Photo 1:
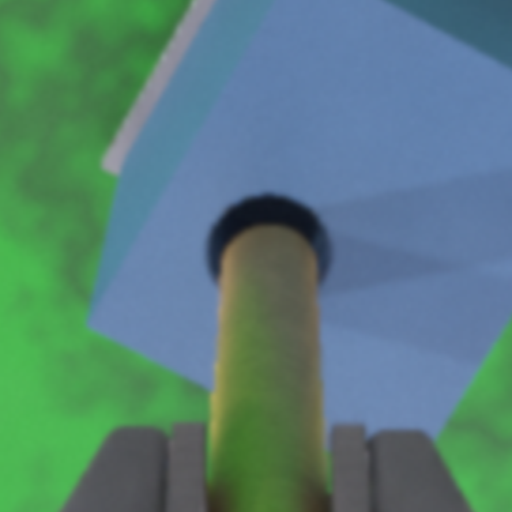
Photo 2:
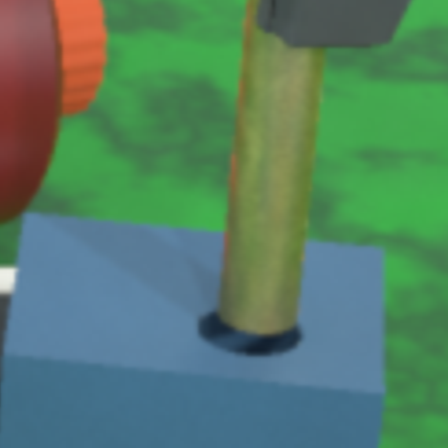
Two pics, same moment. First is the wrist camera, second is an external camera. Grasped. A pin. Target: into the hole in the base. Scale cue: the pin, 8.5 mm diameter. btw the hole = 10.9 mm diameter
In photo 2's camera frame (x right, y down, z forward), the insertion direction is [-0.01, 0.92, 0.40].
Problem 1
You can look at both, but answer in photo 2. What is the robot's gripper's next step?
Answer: It's lined up and straight, so push it straight in.
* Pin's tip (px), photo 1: [269, 270]
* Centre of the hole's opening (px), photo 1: [268, 253]
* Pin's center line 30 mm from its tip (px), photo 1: [268, 450]
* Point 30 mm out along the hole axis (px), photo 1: [266, 426]
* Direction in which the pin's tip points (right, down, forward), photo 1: [0.00, -0.19, 0.98]
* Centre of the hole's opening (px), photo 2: [249, 329]
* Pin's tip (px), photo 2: [257, 314]
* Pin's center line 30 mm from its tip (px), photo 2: [282, 60]
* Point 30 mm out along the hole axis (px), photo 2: [273, 76]
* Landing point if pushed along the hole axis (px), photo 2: [256, 328]
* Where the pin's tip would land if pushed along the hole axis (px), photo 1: [269, 262]

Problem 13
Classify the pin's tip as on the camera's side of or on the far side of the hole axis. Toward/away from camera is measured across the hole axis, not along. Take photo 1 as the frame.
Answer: Far side

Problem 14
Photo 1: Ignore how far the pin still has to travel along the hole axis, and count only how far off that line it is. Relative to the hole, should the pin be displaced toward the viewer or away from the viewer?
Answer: Toward the viewer
